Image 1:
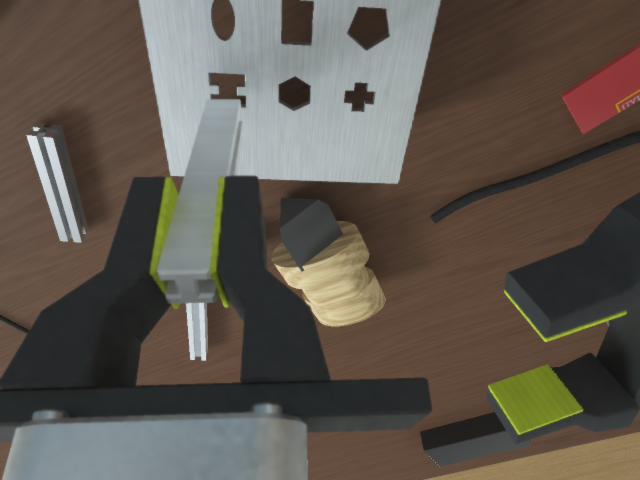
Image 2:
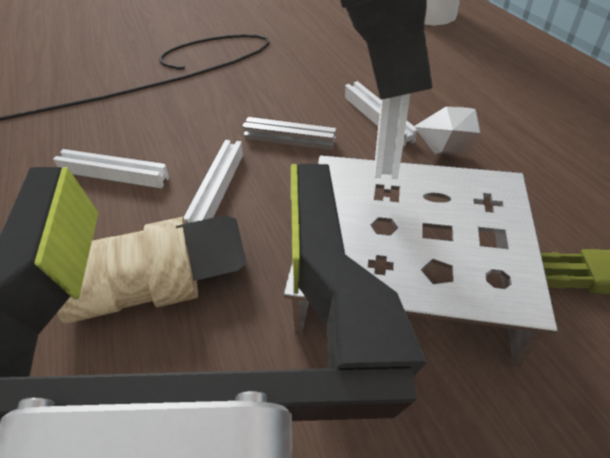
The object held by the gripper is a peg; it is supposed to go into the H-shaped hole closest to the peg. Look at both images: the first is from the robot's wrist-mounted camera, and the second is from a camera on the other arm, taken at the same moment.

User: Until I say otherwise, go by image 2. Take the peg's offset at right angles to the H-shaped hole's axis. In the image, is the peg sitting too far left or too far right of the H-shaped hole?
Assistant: Left

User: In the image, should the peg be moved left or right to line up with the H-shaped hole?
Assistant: Right

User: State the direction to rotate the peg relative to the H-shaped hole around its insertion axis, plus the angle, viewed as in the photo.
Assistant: clockwise, 4°

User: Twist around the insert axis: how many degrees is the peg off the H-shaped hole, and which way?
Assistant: 4°, counterclockwise

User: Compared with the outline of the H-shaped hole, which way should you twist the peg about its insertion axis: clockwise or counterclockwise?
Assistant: Twist it clockwise.
